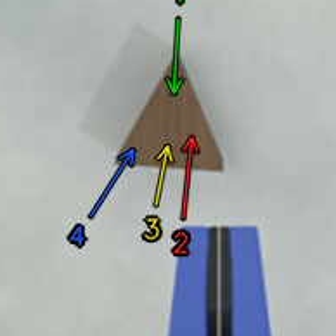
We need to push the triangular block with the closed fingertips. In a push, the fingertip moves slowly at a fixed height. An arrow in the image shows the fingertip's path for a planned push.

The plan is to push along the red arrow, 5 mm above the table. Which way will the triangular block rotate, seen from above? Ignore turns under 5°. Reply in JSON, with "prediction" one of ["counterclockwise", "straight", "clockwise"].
{"prediction": "counterclockwise"}

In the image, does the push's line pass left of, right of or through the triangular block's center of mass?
Right of it

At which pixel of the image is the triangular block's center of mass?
(171, 127)

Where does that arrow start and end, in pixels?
From (183, 218) to (191, 137)
